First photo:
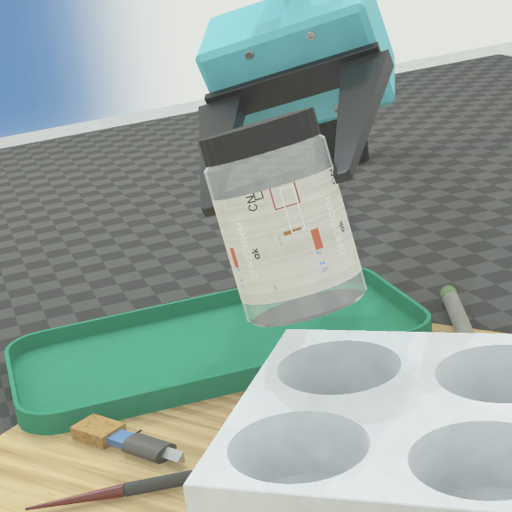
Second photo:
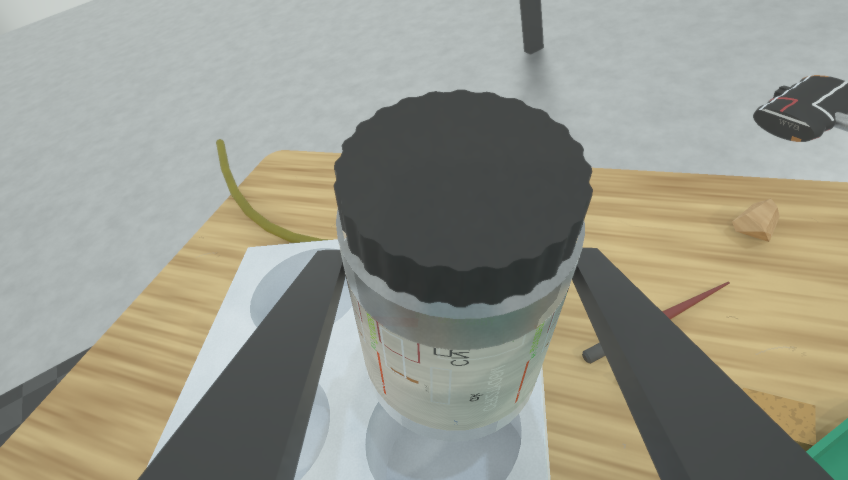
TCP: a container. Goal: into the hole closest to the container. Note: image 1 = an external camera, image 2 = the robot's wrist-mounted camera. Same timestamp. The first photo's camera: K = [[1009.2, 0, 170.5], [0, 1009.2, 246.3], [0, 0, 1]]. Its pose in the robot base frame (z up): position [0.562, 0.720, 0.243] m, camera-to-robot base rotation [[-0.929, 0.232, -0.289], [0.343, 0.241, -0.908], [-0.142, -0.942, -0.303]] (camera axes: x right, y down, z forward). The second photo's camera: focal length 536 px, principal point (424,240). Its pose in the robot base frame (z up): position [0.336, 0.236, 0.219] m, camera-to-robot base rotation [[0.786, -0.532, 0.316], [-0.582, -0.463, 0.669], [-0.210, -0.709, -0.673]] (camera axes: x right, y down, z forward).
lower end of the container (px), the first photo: (307,307)
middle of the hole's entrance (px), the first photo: (338,366)
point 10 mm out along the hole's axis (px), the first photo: (336,346)
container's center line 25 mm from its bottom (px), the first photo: (292,255)
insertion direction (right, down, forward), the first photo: [0.14, 0.94, 0.30]
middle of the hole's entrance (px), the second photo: (441,430)
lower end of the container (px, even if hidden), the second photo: (451,358)
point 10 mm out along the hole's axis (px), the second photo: (436,417)
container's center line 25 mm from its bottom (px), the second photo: (453,319)
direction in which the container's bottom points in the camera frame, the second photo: [0.02, 0.63, 0.78]
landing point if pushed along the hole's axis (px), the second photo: (467,408)
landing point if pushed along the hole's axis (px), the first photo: (314,373)
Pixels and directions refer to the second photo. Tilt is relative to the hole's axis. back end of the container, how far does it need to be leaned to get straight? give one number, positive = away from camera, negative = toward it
+10°
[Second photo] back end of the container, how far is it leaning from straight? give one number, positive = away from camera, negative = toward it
-10°
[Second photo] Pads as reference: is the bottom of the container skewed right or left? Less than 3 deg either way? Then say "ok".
ok
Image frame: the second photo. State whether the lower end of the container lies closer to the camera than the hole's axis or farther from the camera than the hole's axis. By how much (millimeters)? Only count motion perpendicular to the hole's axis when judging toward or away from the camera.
4.8 mm farther
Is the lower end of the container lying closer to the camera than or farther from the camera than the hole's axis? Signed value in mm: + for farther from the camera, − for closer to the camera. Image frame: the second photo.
+4.8
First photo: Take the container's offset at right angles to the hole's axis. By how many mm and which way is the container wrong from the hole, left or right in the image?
11.2 mm left
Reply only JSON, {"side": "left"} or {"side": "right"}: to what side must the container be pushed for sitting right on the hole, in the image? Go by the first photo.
{"side": "right"}
